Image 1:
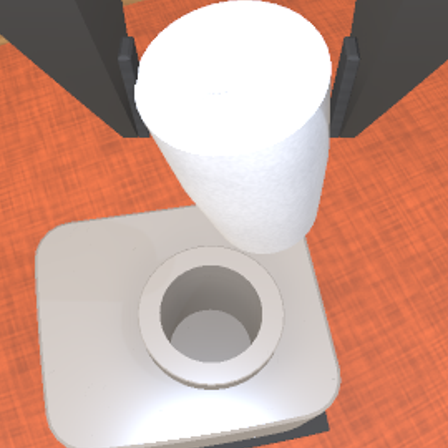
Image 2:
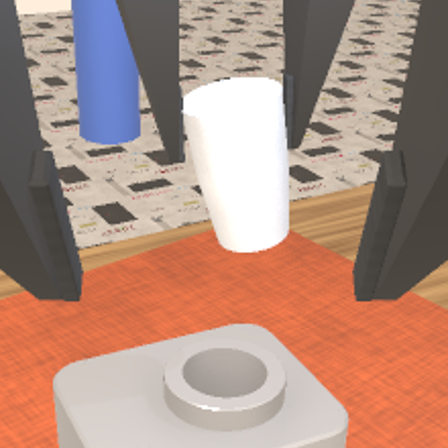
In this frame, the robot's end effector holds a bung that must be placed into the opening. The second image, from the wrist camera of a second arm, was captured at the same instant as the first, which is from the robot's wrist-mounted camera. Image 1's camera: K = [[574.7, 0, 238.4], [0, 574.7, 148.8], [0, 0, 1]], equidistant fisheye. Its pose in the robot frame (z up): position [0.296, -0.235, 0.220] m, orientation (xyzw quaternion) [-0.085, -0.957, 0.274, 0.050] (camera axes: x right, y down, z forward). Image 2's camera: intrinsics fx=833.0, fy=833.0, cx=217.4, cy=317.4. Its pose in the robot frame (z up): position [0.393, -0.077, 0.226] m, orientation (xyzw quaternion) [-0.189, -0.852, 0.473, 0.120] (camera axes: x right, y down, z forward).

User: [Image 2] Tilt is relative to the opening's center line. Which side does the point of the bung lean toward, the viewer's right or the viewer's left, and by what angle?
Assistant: The viewer's right, 11°
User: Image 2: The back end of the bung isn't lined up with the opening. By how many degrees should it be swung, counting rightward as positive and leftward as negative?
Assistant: +11°
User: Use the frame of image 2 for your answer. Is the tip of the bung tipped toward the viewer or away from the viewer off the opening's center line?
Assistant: Away
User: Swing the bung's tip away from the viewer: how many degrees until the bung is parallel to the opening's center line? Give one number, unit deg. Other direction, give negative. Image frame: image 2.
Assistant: -4
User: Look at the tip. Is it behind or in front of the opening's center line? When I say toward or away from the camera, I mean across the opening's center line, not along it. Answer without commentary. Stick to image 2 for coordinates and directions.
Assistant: Behind
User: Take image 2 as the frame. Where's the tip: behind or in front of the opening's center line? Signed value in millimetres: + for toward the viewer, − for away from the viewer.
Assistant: -14.5
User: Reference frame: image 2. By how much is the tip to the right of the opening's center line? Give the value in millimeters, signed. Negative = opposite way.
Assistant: 7.3
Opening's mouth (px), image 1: (211, 312)
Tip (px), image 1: (265, 204)
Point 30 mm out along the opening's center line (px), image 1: (211, 277)
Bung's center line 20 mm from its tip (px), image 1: (253, 158)
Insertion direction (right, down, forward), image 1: [-0.05, 0.53, 0.84]
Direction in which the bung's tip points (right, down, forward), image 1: [0.15, 0.52, 0.84]
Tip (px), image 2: (253, 233)
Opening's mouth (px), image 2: (224, 371)
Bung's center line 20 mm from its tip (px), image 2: (244, 177)
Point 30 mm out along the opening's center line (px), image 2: (227, 294)
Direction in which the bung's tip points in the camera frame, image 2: [0.17, 0.81, 0.57]
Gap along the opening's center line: 44.5 mm
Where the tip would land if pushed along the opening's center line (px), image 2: (247, 348)
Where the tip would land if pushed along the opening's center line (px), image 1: (251, 274)
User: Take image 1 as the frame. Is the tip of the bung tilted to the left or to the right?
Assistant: The tip is tilted to the right.
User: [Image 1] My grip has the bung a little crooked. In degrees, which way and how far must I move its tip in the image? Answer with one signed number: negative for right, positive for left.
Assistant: 11°
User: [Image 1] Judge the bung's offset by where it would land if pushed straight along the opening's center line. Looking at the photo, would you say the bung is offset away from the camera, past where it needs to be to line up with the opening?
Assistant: Yes
